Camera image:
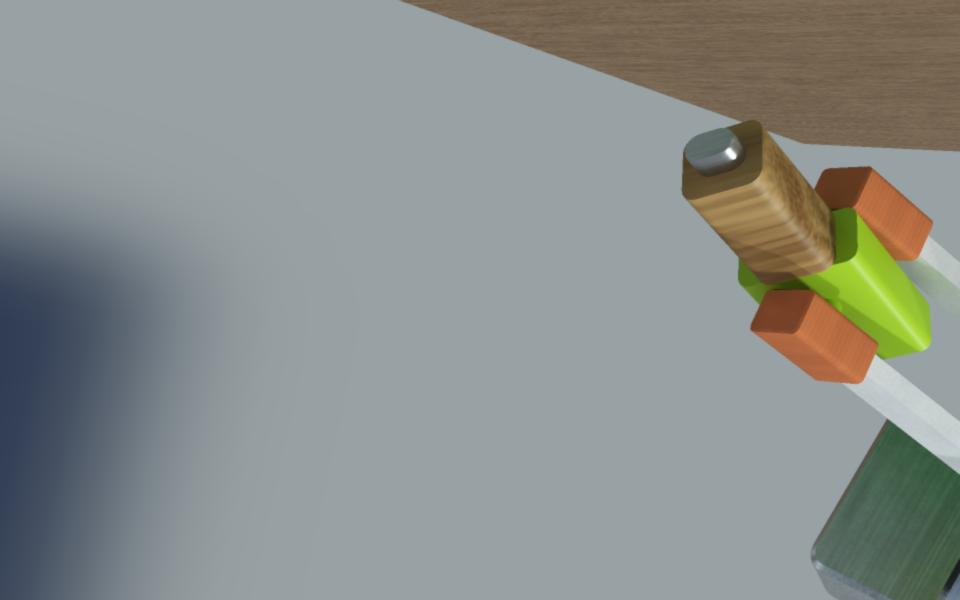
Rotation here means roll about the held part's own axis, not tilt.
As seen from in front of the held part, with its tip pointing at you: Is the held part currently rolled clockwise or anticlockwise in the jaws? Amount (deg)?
anticlockwise, 26°
